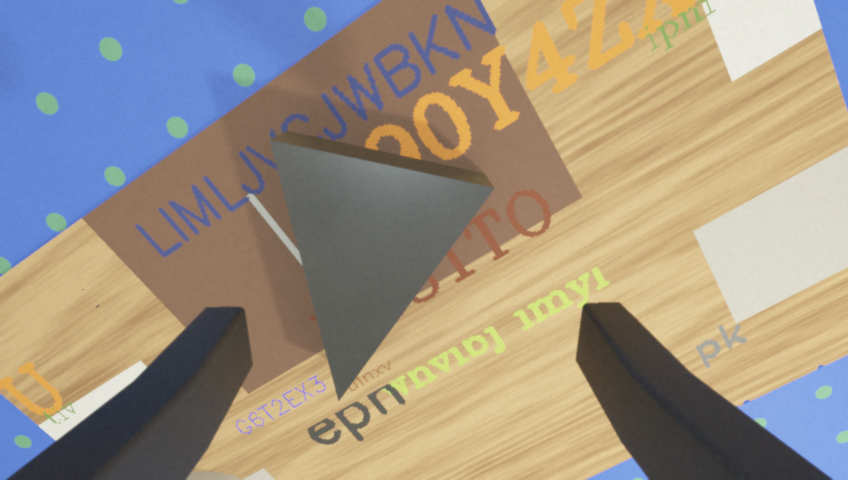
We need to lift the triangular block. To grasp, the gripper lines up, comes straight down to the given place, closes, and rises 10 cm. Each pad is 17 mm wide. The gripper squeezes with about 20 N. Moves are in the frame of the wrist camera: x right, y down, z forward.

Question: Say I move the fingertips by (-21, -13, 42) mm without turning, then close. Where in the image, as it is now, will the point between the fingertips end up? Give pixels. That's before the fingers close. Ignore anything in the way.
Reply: (356, 271)

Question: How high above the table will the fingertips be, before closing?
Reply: 28 mm

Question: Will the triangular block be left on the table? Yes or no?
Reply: Yes
